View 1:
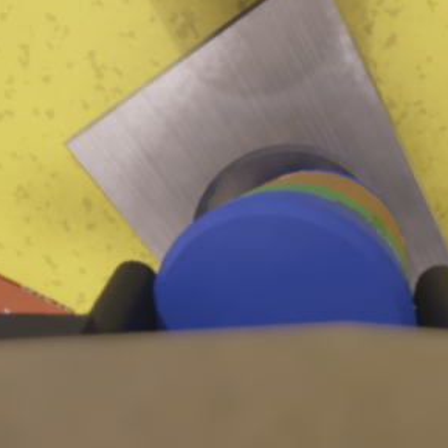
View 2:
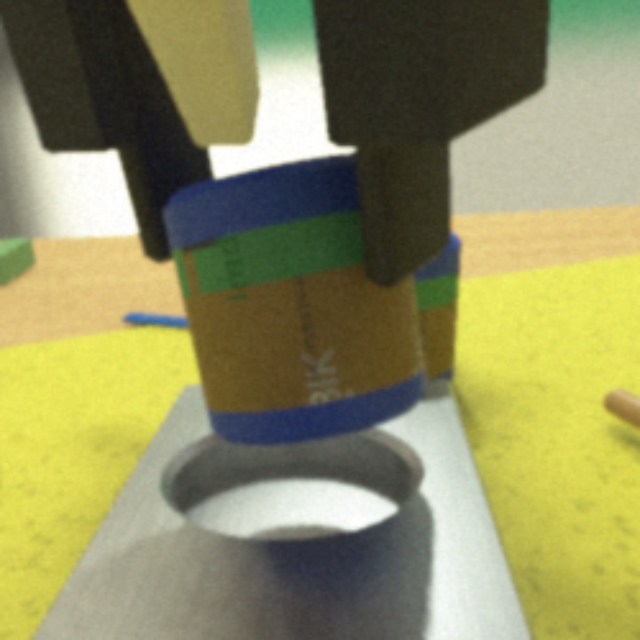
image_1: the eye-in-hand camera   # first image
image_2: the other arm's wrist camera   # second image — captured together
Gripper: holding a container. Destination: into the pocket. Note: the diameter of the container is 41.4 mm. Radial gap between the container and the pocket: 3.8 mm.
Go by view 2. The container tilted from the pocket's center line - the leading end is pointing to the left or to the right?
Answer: Right
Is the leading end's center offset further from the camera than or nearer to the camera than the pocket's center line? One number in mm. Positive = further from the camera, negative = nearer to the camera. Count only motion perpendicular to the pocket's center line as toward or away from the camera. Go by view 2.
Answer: -2.2
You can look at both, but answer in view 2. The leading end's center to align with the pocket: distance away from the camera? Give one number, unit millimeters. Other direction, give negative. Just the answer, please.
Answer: 2.2
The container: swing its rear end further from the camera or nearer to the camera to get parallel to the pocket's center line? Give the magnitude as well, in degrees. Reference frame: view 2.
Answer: 11° nearer
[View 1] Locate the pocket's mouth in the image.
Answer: [290, 247]
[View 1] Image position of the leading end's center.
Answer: [316, 257]
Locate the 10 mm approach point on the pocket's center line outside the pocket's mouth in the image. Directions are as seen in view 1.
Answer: [290, 261]
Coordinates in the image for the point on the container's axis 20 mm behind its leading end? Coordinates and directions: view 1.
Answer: [301, 286]
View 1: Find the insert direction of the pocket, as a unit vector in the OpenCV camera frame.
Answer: [-0.01, -0.43, 0.90]
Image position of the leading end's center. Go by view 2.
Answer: [319, 416]
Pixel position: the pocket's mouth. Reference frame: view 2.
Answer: [291, 468]
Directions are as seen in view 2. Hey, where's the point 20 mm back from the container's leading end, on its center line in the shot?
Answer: [300, 311]
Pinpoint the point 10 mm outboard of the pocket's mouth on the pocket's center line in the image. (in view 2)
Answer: [288, 422]
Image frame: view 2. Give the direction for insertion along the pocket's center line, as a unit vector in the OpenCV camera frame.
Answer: [0.06, 0.88, 0.47]
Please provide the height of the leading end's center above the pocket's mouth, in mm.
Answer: 11.9
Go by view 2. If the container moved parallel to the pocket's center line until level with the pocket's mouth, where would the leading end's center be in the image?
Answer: [321, 471]
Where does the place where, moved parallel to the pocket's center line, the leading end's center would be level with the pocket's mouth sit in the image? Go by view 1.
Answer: [313, 241]
